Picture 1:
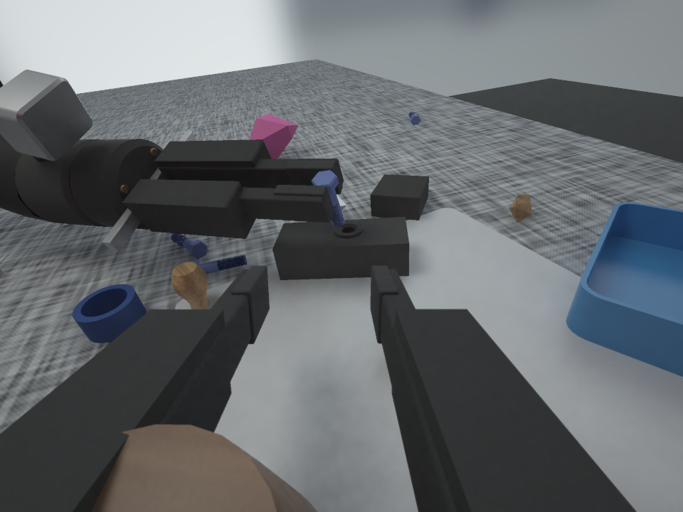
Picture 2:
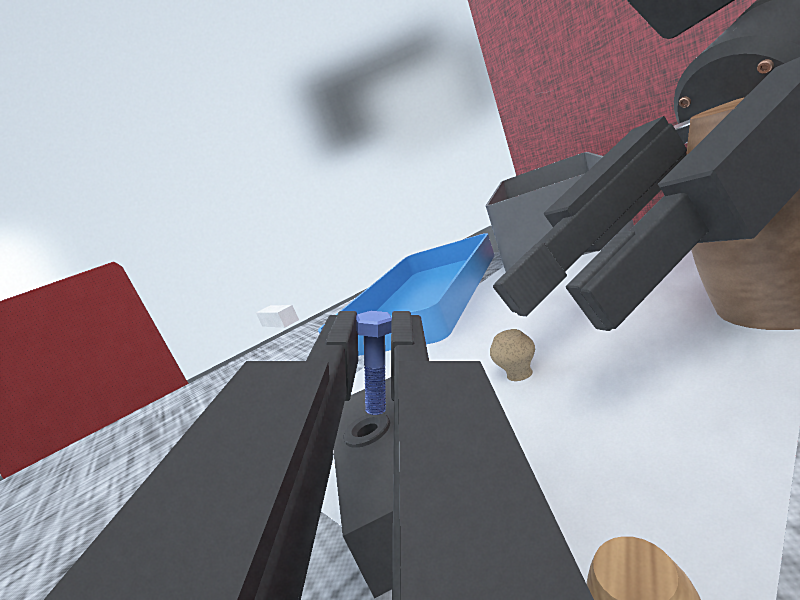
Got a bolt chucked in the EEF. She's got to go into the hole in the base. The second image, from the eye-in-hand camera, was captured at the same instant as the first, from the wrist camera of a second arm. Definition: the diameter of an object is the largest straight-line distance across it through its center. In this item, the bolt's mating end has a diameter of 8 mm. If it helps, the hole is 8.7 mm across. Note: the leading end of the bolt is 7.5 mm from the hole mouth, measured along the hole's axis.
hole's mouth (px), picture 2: (365, 426)
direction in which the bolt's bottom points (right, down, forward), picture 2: [0.00, 0.96, 0.28]
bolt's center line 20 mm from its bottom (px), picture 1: (331, 200)
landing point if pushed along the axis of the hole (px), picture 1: (339, 233)
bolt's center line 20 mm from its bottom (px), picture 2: (374, 361)

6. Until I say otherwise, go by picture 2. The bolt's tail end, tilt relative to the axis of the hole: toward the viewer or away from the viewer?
toward

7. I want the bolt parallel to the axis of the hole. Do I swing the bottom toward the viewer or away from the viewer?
toward

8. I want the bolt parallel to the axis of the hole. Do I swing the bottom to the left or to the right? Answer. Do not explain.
right
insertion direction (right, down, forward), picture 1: [0.10, 0.82, 0.56]

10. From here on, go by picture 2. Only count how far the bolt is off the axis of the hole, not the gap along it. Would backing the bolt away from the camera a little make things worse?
No

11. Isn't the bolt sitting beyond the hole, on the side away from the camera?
No
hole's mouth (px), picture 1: (348, 228)
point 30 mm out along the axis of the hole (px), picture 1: (343, 184)
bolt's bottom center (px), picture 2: (375, 409)
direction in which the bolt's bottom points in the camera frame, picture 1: [0.21, 0.57, 0.79]
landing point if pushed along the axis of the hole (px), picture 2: (382, 426)
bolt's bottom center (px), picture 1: (338, 223)
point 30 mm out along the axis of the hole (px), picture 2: (336, 361)

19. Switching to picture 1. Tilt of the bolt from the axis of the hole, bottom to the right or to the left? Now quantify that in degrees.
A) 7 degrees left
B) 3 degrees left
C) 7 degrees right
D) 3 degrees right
C

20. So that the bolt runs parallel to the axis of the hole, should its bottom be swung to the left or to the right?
left
